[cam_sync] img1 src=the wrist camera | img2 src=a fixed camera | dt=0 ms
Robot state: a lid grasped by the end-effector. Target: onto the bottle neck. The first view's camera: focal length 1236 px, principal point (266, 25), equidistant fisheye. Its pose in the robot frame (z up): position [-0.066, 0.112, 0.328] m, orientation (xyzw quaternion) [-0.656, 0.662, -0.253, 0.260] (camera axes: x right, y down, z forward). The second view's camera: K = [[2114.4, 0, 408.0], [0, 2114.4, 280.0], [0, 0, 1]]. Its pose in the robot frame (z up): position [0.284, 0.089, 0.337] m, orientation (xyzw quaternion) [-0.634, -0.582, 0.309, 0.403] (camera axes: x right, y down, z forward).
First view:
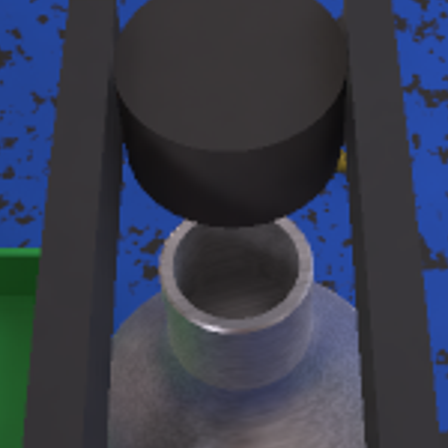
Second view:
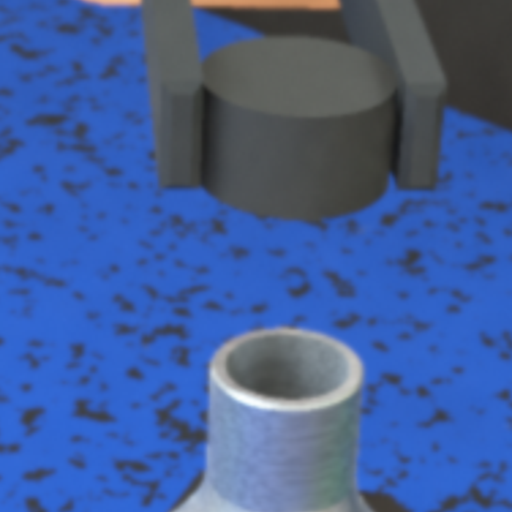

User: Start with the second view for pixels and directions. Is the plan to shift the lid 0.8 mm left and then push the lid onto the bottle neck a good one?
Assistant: No. That move goes the wrong way. Shift the lid 0.8 mm right. Then guide it straight on.
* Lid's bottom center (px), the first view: (234, 138)
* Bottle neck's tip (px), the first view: (236, 264)
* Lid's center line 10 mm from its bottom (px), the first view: (231, 86)
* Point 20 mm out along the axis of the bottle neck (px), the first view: (230, 183)
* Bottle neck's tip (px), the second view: (287, 366)
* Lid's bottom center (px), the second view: (292, 176)
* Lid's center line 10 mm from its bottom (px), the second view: (296, 110)
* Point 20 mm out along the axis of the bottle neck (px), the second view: (294, 243)
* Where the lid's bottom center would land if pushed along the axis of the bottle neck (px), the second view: (282, 364)
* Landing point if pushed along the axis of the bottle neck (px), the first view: (241, 266)
